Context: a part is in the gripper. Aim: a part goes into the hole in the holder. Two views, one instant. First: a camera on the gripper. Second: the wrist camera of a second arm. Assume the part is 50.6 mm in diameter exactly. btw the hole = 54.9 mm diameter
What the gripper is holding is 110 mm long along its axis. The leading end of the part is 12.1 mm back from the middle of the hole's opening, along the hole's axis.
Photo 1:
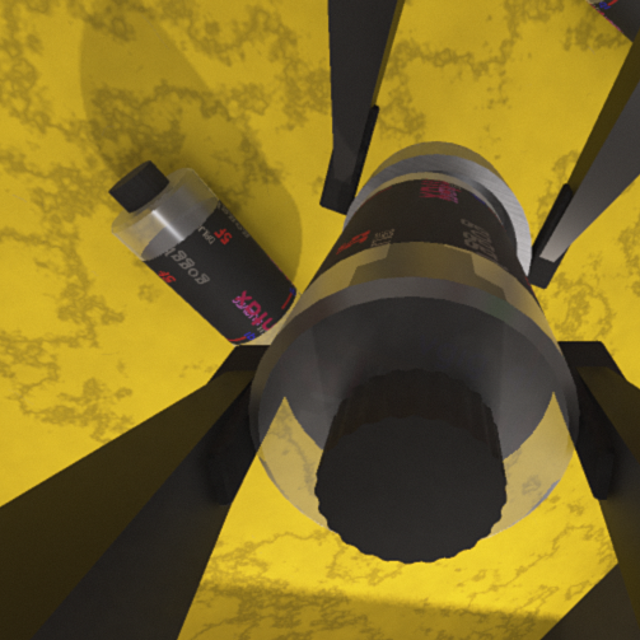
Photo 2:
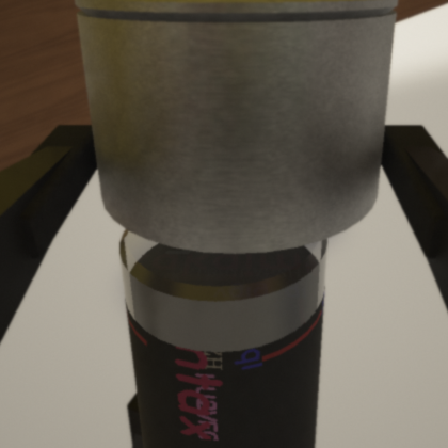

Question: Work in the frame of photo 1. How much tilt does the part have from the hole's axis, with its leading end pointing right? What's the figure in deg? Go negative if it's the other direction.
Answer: 0
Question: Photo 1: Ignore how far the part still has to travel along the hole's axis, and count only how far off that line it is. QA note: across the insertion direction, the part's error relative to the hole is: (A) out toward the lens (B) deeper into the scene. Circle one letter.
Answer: A
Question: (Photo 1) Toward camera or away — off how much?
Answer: 3 mm toward the camera.
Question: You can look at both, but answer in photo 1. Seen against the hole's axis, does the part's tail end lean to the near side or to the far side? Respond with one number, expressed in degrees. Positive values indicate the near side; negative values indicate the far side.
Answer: 0
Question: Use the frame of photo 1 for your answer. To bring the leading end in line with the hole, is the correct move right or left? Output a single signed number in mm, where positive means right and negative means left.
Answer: 3
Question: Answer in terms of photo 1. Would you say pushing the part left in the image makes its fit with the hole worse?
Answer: Yes
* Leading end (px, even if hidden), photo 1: (426, 255)
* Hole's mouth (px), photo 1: (436, 256)
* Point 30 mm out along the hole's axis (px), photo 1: (436, 285)
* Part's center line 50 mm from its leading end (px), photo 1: (422, 317)
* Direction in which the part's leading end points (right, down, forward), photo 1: [-0.01, -0.47, 0.88]
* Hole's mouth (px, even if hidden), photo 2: (241, 176)
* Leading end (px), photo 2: (224, 225)
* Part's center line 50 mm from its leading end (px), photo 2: (229, 378)
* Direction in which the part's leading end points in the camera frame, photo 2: [0.00, -0.94, -0.34]
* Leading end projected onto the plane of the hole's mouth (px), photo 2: (223, 180)
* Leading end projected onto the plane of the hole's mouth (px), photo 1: (427, 245)
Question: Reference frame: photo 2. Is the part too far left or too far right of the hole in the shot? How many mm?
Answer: Left, 4 mm
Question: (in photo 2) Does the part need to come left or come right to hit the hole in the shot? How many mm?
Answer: Right, 4 mm
